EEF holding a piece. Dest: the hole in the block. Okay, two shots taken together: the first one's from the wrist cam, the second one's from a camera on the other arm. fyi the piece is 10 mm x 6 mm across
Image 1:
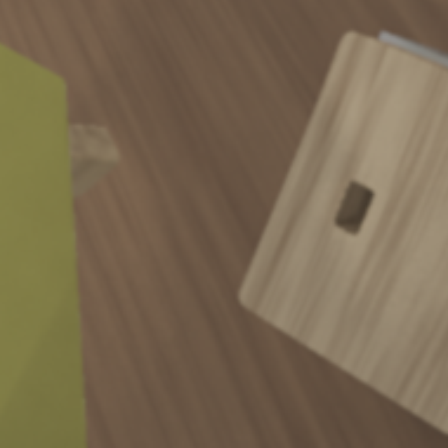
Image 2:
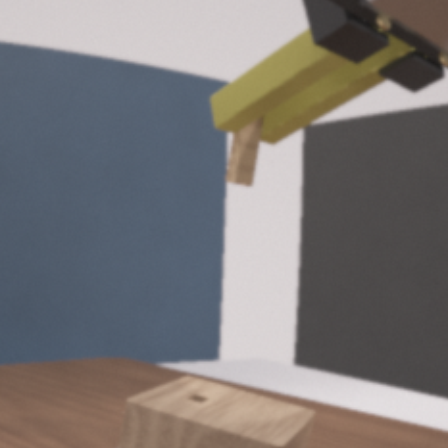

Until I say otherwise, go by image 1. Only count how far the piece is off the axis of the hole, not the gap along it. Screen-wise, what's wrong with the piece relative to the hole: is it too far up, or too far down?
It's too far up on the screen.
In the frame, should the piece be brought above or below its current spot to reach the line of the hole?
Below
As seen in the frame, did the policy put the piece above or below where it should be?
Above
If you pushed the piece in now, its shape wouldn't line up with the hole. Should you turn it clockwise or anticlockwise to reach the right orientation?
Turn it anticlockwise.
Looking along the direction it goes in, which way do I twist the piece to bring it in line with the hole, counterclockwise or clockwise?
Twist it 32° counterclockwise.
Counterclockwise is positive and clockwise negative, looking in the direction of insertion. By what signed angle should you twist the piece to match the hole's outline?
+32°
